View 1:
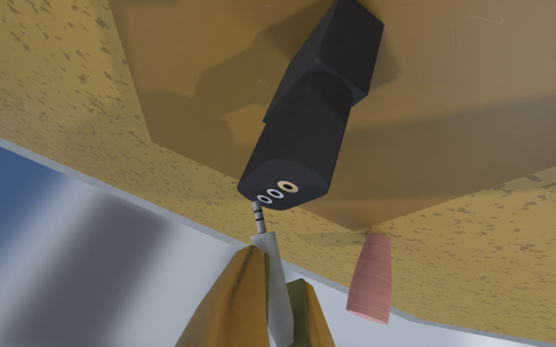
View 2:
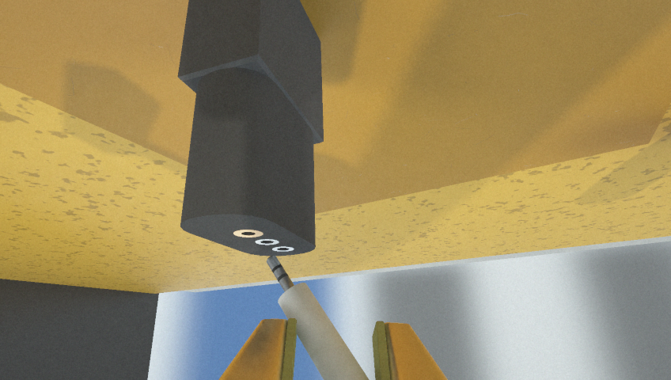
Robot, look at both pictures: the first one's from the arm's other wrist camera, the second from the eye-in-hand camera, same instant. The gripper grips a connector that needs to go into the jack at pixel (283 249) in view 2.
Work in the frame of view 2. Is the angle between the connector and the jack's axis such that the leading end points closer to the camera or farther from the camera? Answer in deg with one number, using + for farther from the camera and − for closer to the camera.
+19
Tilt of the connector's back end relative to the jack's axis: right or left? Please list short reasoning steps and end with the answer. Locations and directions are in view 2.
Leading end at (270, 258)
30 mm back along its center line: (321, 339)
If it were straight, that would be at (267, 360)
The difference has a component of 52.0 px right
At about 3.52 px/mm, that's 52.0 / 3.52 = 14.8 mm
Its back end leans asin(14.8 / 30) = 30° that way, so its leading end points left
Answer: right
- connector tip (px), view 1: (255, 200)
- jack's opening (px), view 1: (264, 199)
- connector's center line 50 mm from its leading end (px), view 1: (282, 330)
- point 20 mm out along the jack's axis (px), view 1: (247, 243)
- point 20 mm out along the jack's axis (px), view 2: (282, 314)
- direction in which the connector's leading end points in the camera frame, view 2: [-0.56, -0.67, 0.48]
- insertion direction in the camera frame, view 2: [-0.04, -0.93, 0.37]
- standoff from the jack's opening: 2.8 mm
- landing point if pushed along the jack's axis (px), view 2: (270, 249)
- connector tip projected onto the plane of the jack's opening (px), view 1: (258, 194)
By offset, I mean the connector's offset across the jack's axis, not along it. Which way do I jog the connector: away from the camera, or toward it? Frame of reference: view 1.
away
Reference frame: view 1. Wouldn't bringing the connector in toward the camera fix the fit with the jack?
No
